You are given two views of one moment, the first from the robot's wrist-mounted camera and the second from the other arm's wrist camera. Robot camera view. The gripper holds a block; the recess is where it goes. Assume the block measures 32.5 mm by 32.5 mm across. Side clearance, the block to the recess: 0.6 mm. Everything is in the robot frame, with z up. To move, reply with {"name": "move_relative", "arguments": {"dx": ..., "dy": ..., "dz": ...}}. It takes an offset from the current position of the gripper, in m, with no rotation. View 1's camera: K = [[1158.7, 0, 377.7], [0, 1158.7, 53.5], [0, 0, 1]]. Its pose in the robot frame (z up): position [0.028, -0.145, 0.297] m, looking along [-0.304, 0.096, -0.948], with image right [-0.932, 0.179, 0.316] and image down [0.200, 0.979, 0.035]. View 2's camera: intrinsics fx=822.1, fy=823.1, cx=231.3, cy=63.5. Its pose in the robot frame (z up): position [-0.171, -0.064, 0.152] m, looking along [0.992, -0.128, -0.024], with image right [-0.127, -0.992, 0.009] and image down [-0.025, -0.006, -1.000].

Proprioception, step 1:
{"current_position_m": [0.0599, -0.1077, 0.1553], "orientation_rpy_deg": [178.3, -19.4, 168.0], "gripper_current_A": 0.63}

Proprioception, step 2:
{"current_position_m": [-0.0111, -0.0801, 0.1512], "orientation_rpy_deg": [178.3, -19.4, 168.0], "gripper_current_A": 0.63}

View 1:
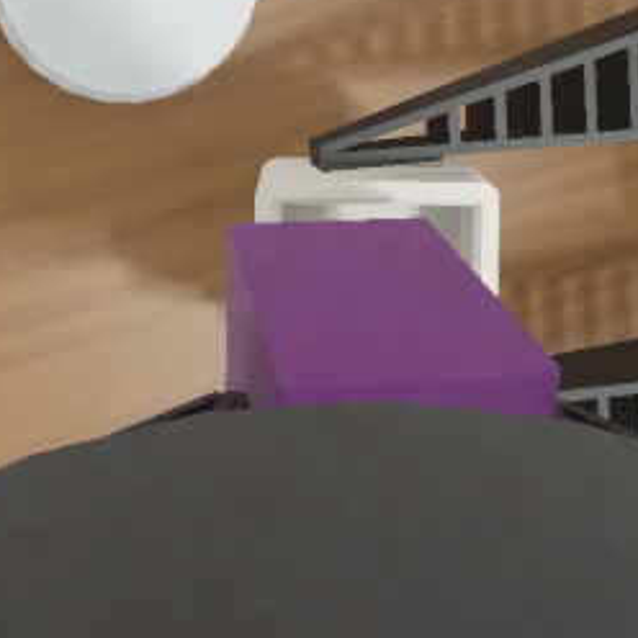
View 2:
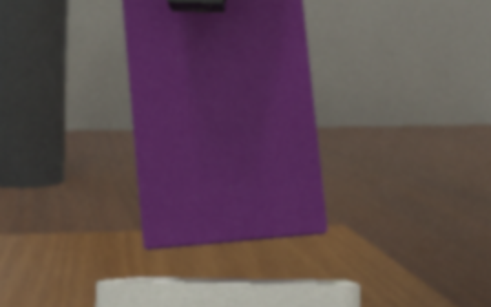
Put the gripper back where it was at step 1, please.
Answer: {"name": "move_relative", "arguments": {"dx": 0.0710, "dy": -0.0276, "dz": 0.0041}}
